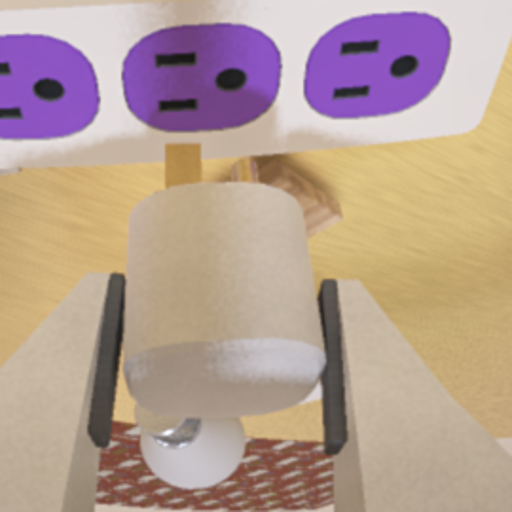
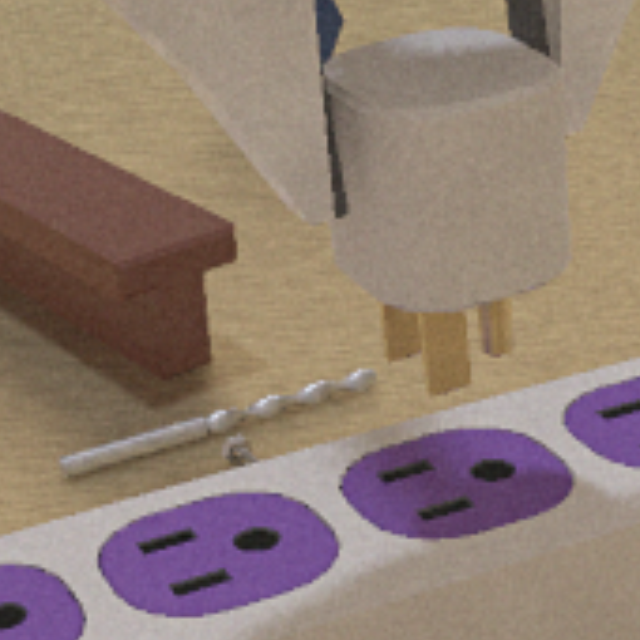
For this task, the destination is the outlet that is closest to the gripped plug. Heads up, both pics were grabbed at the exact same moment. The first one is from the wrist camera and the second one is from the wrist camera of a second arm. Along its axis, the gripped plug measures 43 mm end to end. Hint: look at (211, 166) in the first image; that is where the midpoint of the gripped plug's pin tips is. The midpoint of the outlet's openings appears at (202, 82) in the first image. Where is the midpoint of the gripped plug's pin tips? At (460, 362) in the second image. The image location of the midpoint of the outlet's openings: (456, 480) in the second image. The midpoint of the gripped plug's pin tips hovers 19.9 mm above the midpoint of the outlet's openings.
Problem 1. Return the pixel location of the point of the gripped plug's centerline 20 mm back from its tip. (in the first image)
(216, 258)

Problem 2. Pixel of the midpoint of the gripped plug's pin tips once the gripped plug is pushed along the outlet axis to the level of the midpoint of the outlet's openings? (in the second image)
(465, 488)

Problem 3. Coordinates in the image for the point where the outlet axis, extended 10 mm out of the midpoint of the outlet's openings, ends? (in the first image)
(206, 117)

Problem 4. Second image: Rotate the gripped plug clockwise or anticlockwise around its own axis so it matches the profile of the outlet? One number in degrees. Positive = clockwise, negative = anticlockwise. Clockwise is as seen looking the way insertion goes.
0

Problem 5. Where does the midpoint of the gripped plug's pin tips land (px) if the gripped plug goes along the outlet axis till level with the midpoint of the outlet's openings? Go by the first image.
(202, 91)

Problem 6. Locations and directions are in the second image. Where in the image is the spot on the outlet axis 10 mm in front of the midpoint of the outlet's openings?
(454, 418)

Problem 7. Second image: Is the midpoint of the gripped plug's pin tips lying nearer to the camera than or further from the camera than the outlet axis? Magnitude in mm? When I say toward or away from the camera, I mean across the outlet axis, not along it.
2 mm nearer

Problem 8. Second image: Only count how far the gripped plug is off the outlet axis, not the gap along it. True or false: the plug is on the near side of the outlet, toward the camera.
True

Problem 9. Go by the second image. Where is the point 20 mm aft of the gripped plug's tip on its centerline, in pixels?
(449, 230)

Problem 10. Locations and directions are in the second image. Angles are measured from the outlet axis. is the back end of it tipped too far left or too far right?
left

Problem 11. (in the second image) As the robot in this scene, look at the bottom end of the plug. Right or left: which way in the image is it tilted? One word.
right

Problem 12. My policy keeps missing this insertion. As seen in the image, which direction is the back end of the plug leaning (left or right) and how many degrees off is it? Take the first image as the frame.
Left, 3 degrees

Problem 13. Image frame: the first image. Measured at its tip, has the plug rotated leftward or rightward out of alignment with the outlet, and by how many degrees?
Rightward, 3°
